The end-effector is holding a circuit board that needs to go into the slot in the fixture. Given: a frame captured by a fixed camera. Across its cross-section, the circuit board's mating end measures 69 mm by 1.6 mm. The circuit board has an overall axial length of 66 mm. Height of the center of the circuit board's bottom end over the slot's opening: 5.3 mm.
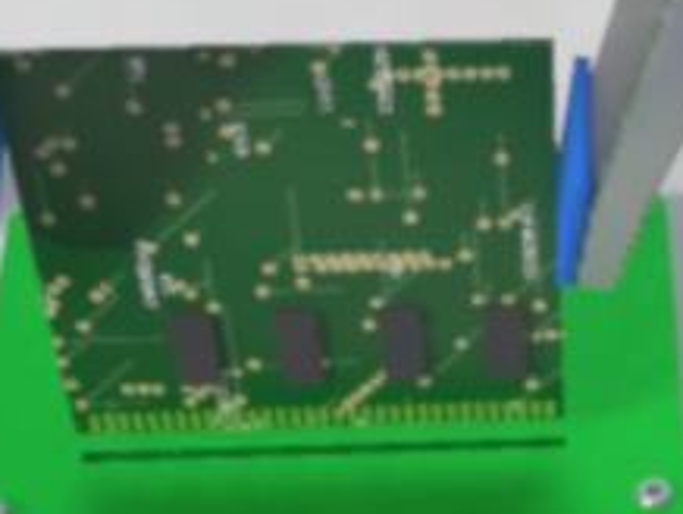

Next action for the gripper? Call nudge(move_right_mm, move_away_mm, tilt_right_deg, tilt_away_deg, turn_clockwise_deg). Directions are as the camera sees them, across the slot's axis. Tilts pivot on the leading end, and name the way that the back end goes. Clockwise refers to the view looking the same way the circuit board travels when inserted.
nudge(0.0, -0.1, 0, 0, 0)

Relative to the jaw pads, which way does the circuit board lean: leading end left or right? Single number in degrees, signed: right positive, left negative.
6.2

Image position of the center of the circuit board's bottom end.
(322, 423)

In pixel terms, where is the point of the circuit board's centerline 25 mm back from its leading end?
(304, 294)

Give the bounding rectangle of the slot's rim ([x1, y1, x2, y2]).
[88, 437, 560, 462]

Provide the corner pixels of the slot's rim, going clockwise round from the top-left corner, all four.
(89, 451), (559, 437), (560, 447), (88, 462)

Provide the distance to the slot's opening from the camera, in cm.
35.3 cm

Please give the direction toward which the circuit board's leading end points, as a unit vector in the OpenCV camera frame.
[-0.03, 0.66, 0.75]

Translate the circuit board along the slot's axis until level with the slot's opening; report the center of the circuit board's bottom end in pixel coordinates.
(325, 449)

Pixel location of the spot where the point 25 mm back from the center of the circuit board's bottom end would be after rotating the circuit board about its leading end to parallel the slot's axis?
(304, 293)

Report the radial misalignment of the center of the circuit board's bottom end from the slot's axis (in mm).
0.1
